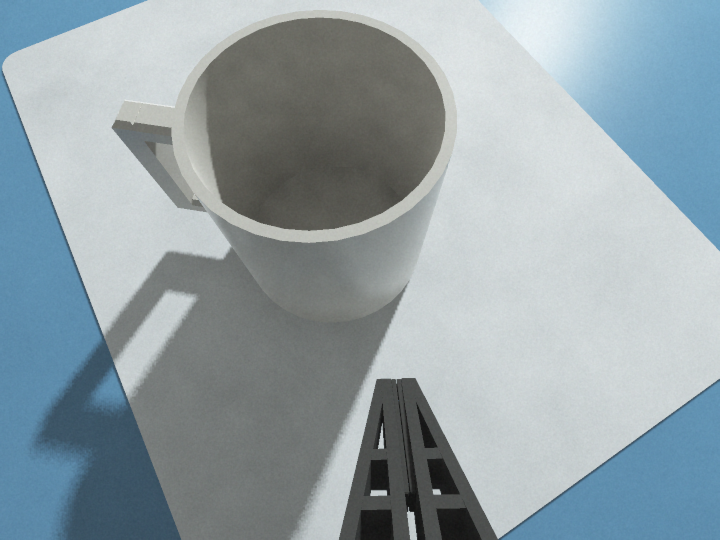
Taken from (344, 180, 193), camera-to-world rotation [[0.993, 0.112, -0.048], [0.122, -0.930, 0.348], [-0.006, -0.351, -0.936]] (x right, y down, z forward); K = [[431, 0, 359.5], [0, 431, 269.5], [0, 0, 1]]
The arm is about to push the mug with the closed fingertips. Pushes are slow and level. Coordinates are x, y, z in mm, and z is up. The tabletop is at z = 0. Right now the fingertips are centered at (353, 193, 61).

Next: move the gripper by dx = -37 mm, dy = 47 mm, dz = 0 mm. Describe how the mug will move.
It slides, and turns clockwise by about 10° (seen from above).
